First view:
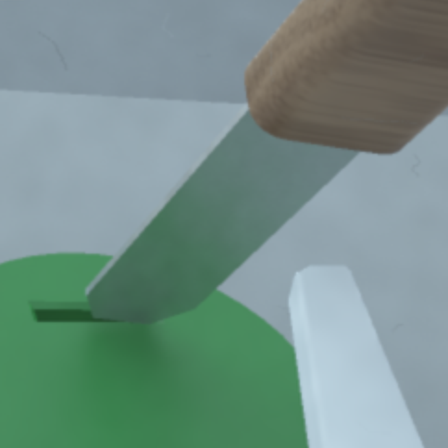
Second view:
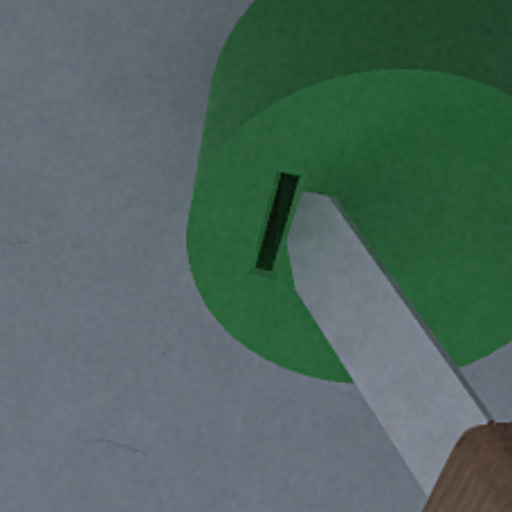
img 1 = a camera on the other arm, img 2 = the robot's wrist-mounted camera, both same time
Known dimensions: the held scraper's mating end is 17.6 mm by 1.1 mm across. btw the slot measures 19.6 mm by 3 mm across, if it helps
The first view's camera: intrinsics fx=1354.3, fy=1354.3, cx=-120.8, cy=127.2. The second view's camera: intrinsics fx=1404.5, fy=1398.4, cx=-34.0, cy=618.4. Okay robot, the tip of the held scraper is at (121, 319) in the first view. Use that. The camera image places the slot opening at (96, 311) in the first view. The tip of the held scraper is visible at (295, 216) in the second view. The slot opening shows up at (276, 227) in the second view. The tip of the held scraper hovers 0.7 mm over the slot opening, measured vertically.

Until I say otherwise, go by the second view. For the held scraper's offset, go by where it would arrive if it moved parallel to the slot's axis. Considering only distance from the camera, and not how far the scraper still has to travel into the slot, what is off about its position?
It is too close to the camera
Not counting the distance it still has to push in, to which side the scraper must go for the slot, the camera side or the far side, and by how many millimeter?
To the far side, 2.9 mm.
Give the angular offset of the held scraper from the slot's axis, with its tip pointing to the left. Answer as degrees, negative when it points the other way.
+25
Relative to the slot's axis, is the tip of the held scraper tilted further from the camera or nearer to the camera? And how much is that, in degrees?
Further, 1°
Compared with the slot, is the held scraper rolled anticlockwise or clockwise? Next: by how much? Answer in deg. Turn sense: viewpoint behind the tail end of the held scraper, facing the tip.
Clockwise, 4°
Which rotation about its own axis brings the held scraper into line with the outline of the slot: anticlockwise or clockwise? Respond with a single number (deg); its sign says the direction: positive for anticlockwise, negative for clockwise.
+4
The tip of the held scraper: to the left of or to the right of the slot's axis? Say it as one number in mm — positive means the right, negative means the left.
+3.0
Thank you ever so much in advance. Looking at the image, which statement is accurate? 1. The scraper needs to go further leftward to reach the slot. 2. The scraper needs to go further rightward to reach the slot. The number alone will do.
1
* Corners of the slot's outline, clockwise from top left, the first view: (34, 304), (152, 306), (157, 319), (38, 317)
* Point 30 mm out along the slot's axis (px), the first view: (138, 158)
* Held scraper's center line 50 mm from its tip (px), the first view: (270, 163)
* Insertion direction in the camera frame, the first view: [-0.12, 0.82, 0.55]
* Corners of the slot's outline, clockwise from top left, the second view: (281, 176), (299, 179), (271, 274), (254, 271)
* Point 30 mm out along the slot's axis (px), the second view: (263, 346)
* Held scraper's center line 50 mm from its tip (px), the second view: (428, 412)
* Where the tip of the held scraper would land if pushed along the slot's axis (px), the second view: (295, 213)
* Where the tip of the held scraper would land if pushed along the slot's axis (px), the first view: (120, 322)
